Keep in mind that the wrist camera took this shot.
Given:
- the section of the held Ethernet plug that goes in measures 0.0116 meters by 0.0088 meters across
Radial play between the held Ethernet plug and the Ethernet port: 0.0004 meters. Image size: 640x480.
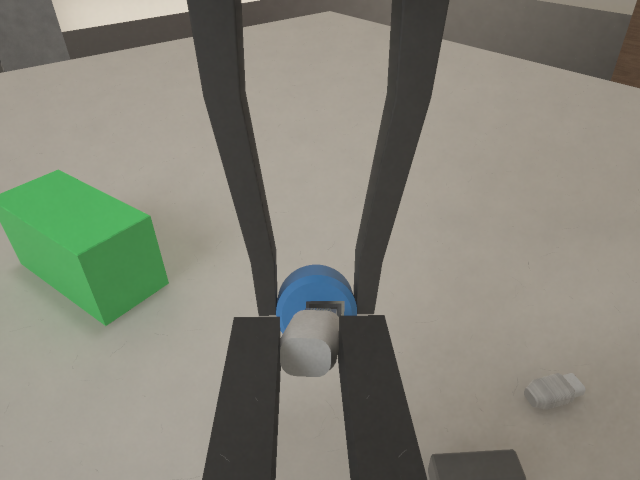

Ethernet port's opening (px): (325,312)
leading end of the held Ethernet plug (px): (321,316)
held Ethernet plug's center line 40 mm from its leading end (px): (306,355)
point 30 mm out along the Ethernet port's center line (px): (329,348)
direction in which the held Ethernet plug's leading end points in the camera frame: [0.11, -0.12, 0.99]
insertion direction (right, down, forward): [-0.04, -0.24, 0.97]
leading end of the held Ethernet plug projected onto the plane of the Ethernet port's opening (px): (320,310)

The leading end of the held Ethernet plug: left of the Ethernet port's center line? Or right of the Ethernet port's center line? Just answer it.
left

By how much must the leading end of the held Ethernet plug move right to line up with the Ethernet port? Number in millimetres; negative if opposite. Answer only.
+1.6

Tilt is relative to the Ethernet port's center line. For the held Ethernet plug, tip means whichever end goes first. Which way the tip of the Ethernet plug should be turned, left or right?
It should be turned to the left.

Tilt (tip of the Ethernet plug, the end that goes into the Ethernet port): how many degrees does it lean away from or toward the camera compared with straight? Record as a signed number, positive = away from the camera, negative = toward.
8°

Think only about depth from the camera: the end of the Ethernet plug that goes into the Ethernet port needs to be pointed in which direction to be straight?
Toward the camera

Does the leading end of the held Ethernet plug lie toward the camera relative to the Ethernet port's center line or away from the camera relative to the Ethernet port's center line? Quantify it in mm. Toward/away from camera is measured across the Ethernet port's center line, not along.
toward, 1.0 mm
